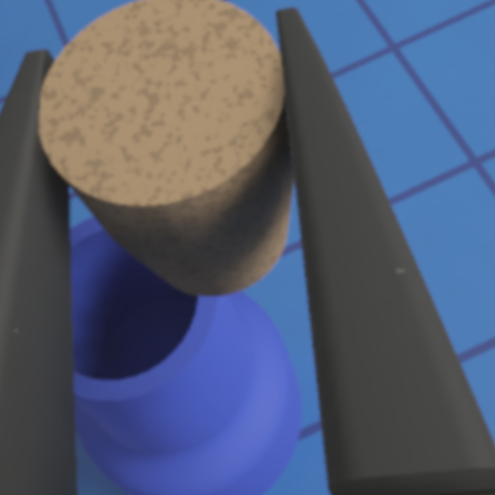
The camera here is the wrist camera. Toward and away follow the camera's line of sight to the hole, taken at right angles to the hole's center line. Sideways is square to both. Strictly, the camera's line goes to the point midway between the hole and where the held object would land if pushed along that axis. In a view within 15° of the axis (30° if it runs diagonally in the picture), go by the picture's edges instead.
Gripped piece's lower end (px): (215, 228)
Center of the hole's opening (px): (118, 299)
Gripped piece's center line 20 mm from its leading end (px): (189, 165)
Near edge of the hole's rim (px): (154, 367)
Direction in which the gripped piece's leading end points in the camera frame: [0.21, 0.53, 0.82]
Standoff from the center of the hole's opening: 23 mm
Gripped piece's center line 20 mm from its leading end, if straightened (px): (189, 165)
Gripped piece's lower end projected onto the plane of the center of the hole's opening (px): (239, 283)
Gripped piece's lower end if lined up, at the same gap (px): (80, 246)
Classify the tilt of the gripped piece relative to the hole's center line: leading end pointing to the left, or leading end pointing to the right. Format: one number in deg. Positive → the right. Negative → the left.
0
